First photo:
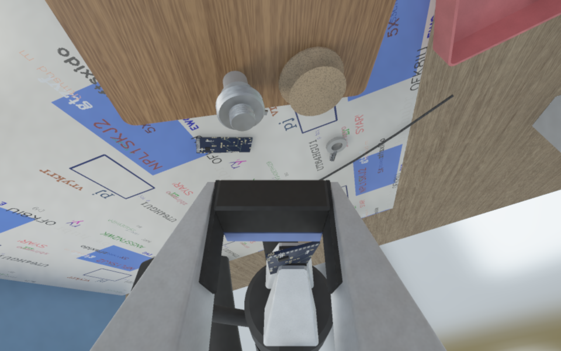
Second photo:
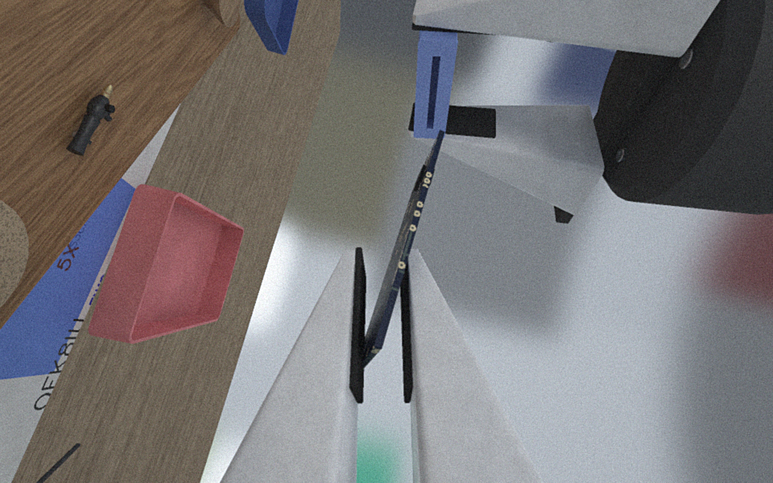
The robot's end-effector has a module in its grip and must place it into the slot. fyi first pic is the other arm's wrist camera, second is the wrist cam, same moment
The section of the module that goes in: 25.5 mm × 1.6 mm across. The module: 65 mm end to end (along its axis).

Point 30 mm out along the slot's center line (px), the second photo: (429, 159)
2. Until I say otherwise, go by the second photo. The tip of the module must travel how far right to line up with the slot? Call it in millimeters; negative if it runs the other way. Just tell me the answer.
0
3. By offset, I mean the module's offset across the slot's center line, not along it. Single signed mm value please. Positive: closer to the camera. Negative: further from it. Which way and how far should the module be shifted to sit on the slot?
8
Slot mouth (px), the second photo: (432, 95)
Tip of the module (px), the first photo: (293, 248)
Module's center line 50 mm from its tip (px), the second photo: (384, 301)
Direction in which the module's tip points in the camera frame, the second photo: [0.27, -0.80, 0.54]
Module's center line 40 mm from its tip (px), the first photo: (289, 262)
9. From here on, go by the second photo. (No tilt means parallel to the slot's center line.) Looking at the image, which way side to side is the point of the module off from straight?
Right
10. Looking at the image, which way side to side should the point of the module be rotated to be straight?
Left
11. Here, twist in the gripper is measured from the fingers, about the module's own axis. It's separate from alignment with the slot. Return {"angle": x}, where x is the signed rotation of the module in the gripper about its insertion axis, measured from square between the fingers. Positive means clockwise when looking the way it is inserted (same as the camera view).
{"angle": 15}
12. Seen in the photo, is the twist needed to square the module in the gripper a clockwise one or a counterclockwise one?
It's a counterclockwise twist.
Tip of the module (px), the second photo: (428, 160)
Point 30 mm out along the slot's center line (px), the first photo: (275, 255)
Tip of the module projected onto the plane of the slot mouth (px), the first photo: (295, 226)
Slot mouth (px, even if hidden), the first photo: (273, 227)
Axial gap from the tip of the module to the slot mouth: 22 mm
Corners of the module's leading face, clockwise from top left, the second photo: (440, 129), (445, 131), (418, 186), (414, 184)
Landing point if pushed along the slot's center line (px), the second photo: (430, 117)
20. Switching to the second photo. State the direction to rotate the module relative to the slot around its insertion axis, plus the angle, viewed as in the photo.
counterclockwise, 15°
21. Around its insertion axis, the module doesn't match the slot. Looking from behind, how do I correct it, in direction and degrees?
Counter-clockwise by 15°
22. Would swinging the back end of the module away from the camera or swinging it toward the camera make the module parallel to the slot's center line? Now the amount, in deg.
Away, 1°
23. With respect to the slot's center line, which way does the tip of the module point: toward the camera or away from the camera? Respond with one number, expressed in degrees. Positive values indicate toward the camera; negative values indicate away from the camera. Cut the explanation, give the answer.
-1
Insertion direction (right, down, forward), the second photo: [0.10, -0.83, 0.55]
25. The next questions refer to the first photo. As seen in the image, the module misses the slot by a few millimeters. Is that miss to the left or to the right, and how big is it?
To the right, 8 mm
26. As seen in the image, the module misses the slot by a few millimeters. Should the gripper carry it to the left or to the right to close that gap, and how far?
To the left, 8 mm
